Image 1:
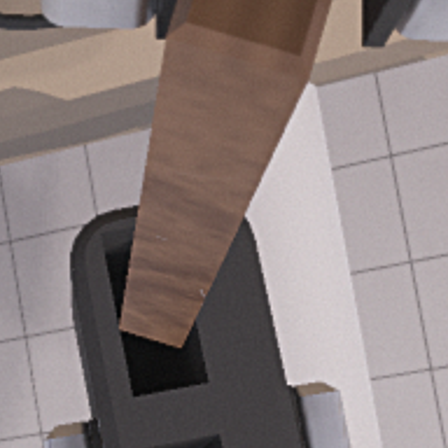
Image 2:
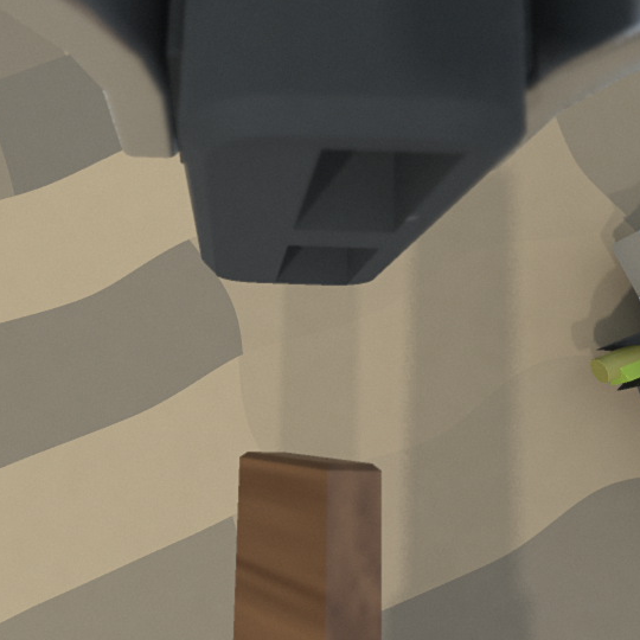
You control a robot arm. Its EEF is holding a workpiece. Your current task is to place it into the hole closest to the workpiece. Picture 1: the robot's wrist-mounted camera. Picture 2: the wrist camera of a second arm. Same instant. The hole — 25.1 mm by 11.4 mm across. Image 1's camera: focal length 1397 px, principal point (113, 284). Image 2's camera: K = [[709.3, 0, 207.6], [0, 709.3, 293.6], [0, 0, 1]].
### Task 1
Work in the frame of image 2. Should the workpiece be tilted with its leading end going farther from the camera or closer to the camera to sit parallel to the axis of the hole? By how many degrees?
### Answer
0.0°
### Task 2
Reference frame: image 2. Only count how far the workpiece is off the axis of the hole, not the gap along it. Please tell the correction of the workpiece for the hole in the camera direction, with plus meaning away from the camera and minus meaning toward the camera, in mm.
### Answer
-1.1 mm
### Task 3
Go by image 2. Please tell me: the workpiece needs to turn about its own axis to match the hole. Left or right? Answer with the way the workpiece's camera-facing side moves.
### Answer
Left
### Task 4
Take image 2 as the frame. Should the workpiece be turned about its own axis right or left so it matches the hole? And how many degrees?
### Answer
28.1° left
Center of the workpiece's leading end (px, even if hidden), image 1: (174, 259)
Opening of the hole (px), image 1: (154, 307)
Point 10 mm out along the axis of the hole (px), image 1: (157, 294)
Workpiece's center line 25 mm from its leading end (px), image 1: (188, 213)
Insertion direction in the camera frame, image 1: [-0.02, 0.19, 0.98]
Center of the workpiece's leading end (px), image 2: (304, 457)
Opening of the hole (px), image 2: (321, 267)
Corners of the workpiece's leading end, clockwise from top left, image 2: (247, 451), (285, 452), (372, 463), (329, 463)
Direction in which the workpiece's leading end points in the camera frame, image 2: [0.04, -0.99, 0.16]
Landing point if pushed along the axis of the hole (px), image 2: (308, 268)
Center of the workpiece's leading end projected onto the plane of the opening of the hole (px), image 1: (162, 296)
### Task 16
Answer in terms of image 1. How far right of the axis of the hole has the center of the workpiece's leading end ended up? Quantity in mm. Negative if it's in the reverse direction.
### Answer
1.3
